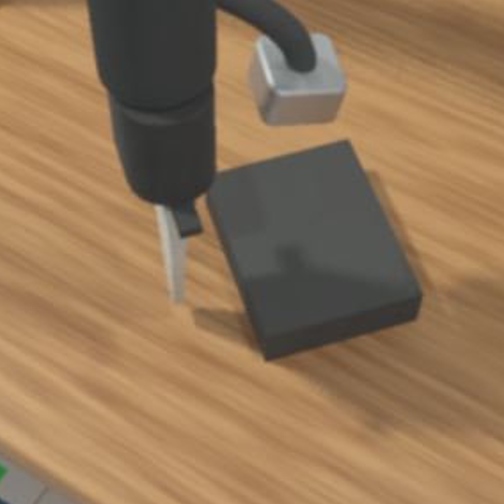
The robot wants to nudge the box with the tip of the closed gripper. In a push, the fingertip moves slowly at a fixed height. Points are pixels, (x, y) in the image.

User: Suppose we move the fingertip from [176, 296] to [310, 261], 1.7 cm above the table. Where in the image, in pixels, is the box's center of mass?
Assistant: [308, 246]

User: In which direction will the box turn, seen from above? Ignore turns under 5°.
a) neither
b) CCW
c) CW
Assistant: b
